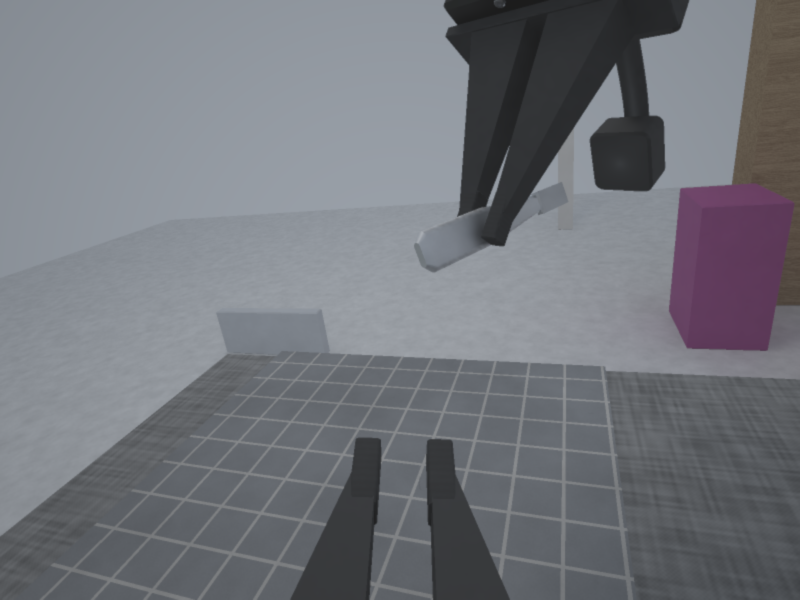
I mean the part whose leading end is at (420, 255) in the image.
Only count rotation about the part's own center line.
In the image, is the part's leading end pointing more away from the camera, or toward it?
Toward

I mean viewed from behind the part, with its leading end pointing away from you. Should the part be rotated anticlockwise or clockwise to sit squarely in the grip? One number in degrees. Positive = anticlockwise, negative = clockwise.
19

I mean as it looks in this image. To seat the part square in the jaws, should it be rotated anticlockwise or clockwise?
Clockwise
